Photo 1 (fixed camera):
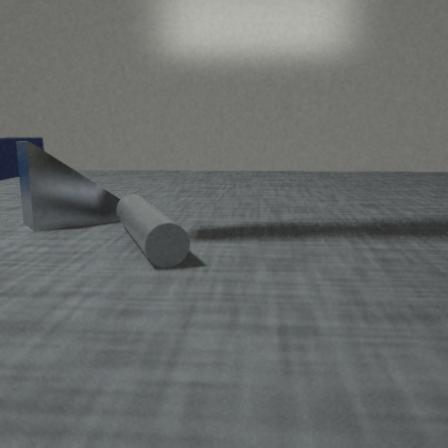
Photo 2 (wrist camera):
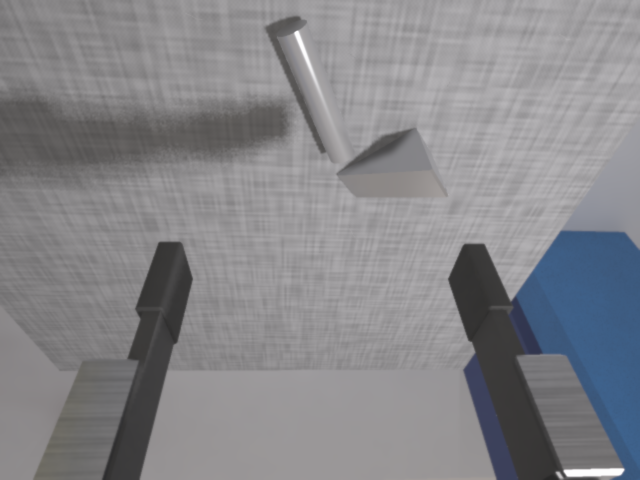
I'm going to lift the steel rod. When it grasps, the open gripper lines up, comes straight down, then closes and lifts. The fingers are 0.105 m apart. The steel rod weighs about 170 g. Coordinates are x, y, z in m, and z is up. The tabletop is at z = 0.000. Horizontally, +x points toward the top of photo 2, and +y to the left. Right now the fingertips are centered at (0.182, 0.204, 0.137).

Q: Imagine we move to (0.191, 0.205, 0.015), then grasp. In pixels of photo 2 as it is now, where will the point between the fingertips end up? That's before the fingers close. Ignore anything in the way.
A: (314, 96)

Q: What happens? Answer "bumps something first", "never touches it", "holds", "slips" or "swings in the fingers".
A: slips
